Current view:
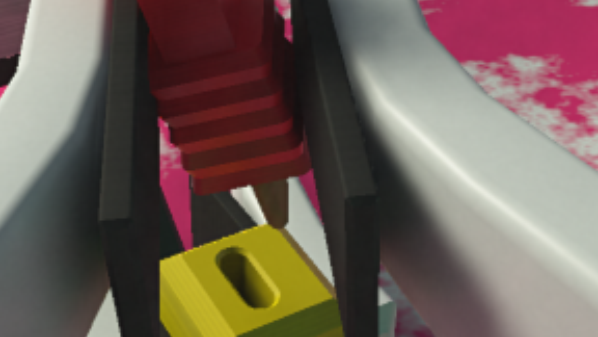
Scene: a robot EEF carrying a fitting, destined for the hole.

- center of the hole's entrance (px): (246, 277)
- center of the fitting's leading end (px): (280, 206)
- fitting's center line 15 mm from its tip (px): (237, 100)
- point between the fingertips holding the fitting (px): (220, 13)
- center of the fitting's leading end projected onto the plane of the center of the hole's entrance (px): (277, 253)
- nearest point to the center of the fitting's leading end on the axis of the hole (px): (248, 229)
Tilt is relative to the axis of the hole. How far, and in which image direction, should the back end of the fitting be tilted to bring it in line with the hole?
19° to the right
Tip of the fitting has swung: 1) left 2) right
2
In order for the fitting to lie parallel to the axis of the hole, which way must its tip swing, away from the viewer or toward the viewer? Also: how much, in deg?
toward, 3 degrees
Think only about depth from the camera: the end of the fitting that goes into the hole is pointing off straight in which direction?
Away from the camera
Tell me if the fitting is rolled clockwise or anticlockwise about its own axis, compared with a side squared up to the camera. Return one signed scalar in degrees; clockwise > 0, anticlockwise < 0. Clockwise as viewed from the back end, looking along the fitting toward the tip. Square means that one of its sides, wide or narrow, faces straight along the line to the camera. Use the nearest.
17
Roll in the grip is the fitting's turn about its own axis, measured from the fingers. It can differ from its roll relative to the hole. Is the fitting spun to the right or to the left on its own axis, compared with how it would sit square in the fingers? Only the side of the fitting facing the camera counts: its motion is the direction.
left
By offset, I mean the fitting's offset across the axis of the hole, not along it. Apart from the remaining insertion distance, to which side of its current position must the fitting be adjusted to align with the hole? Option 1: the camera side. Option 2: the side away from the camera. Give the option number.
1
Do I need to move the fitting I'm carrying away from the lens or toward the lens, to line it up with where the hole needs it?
I need to move it toward the lens.
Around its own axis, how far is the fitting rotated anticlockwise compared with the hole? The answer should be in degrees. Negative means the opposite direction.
-31
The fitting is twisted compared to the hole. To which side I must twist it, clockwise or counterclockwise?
Counterclockwise
